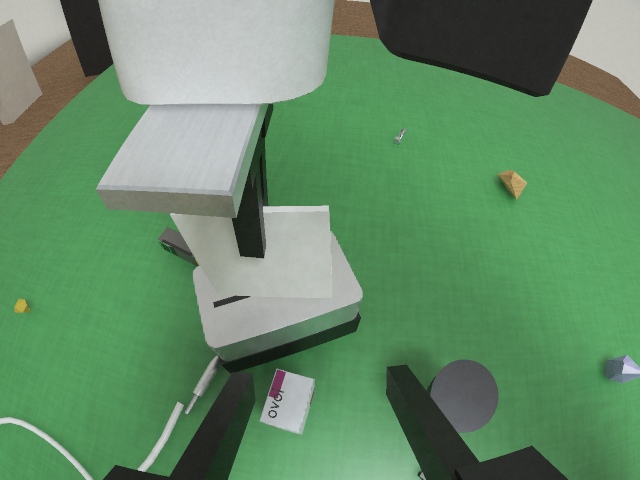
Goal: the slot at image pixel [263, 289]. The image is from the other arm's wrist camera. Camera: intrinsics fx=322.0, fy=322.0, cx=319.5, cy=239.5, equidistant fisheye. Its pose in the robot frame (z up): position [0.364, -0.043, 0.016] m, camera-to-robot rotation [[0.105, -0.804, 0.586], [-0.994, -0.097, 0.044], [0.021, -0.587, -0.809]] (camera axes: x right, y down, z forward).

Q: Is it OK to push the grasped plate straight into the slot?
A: Not yet. Tilt the grasped plate's back end 4 degrees right and 3 degrees closer to the camera, pivoting on its bottom. Twist it 23 degrees counterclockwise, as seen from its back end. Move the grasped plate 5.5 mm left and 15.6 mm farther from the camera. Then push it straight in.

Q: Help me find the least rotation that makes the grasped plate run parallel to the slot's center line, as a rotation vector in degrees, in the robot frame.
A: [4, -1, 0]

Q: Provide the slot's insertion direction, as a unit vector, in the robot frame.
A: [0.00, 0.00, -1.00]

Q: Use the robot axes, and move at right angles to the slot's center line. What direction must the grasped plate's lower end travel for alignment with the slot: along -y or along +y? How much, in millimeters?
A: +y, 11.3 mm

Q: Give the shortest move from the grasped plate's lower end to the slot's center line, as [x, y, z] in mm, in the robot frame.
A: [12.1, 11.3, 0.0]
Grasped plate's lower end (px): [273, 294]
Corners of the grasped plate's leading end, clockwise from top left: [219, 290], [332, 293], [332, 298], [218, 295]
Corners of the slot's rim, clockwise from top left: [212, 302], [311, 271], [313, 277], [214, 307]
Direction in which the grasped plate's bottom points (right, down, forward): [0.05, 0.61, 0.79]
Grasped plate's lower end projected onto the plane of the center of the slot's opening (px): [277, 308]
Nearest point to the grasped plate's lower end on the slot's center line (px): [259, 274]
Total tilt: 5 degrees
